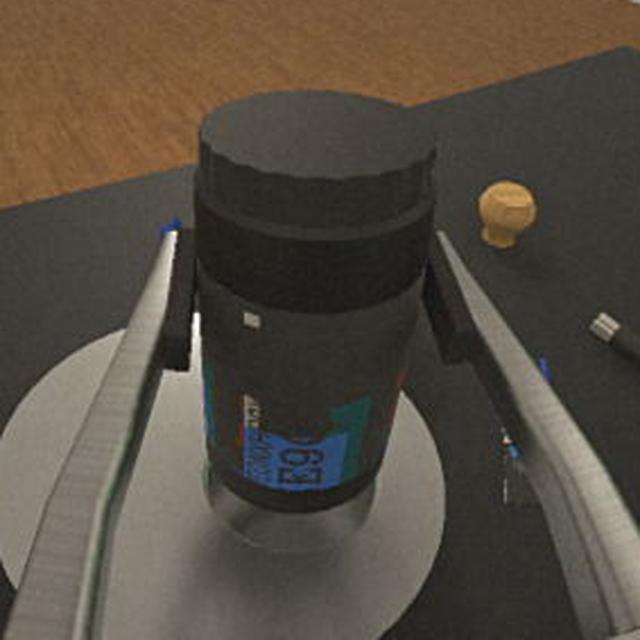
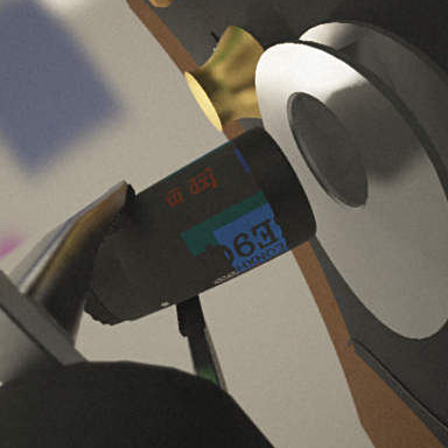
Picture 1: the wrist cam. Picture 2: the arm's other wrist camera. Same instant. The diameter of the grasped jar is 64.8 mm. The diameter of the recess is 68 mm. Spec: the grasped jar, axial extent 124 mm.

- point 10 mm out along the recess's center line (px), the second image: (310, 161)
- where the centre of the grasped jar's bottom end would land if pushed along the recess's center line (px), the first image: (289, 477)
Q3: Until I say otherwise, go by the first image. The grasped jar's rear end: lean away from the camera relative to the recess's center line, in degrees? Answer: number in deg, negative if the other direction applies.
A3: 7
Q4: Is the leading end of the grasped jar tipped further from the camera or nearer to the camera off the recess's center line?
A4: nearer
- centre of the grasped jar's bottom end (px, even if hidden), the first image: (295, 444)
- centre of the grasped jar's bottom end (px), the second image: (288, 179)
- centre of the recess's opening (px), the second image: (324, 153)
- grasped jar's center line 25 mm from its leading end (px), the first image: (300, 400)
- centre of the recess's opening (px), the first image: (293, 474)
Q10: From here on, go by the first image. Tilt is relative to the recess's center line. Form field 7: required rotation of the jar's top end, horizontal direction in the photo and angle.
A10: Right, 3°
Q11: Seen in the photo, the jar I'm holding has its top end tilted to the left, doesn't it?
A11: Yes
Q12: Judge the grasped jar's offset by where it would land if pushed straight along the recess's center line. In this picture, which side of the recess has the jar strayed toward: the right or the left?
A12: It has strayed toward the left.
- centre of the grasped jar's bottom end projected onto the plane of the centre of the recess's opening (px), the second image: (327, 156)
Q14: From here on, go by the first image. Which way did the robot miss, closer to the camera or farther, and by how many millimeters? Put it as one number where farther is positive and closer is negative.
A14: -2 mm
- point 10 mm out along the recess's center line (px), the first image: (295, 462)
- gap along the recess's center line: 26 mm
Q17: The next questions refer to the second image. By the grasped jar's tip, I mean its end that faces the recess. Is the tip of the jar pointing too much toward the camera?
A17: Yes
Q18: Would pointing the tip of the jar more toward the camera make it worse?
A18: Yes
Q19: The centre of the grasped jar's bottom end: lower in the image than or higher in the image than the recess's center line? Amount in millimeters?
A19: lower, 2 mm
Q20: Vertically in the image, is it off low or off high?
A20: Low
